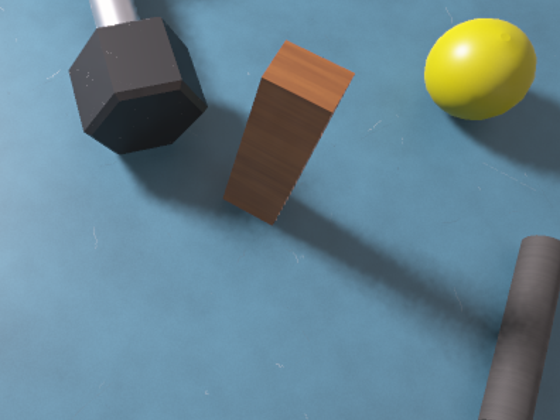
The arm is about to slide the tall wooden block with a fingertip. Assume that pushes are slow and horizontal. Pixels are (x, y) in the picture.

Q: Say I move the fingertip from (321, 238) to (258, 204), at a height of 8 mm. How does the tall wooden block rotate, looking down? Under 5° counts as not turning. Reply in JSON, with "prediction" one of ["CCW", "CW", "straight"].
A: {"prediction": "CW"}
